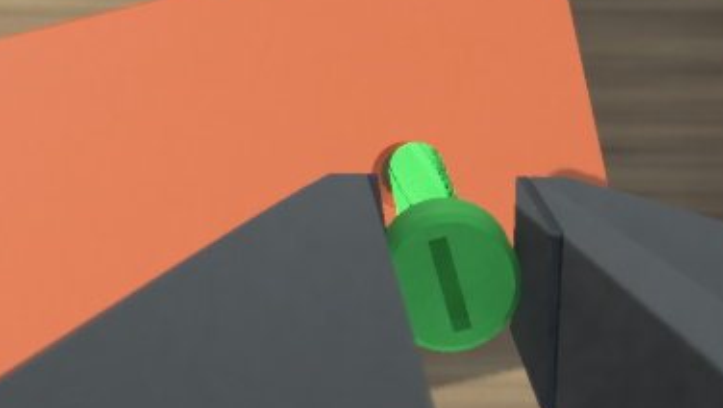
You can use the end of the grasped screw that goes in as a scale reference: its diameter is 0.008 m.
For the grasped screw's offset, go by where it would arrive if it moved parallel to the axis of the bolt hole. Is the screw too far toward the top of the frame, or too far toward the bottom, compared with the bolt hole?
Too far toward the top

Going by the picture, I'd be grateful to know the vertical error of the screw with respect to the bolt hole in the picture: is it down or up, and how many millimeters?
Up, 6.0 mm

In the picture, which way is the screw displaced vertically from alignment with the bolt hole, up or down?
Up
